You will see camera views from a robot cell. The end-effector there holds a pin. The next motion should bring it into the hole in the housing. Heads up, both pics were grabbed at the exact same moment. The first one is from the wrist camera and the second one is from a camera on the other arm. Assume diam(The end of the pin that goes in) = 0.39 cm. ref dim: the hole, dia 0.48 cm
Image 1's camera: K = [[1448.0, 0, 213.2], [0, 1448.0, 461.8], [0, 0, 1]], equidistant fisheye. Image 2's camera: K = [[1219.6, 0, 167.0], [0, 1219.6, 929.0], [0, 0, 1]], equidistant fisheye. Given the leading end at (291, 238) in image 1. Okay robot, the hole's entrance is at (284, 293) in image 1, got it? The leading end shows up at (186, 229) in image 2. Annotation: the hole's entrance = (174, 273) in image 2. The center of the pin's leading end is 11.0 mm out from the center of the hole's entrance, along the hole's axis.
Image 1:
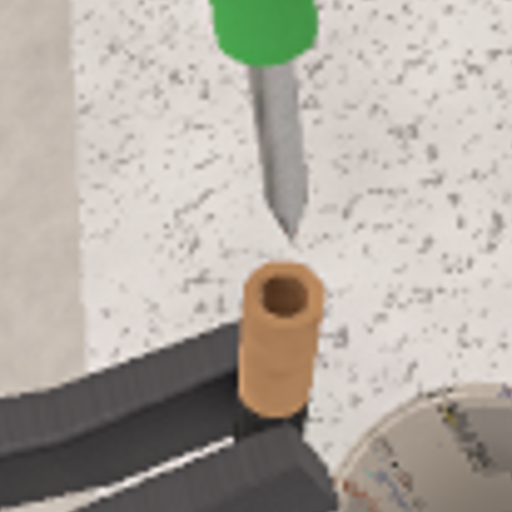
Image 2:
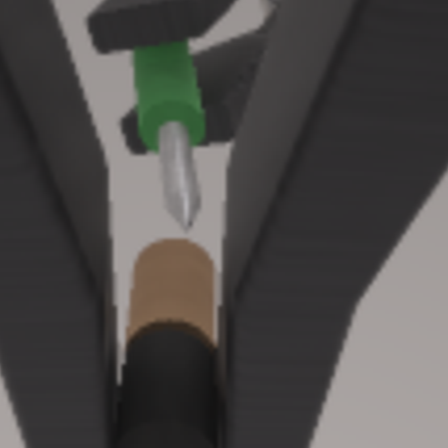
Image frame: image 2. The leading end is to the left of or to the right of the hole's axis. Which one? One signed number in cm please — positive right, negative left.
0.11

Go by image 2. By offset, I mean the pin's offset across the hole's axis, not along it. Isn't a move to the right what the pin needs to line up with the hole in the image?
No

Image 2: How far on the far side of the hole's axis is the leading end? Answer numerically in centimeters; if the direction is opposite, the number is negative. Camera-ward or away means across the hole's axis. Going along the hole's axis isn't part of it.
-0.03

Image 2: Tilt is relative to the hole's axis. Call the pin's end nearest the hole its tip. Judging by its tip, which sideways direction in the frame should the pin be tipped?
Left

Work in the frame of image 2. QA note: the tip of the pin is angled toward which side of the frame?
Right

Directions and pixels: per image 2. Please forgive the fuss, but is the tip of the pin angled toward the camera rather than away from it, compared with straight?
No
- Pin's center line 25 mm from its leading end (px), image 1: (268, 41)
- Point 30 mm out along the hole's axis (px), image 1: (305, 91)
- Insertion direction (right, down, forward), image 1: [-0.02, 0.45, 0.89]
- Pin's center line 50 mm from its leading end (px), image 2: (161, 59)
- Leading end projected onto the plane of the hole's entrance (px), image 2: (185, 271)
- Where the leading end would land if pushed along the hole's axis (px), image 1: (284, 303)
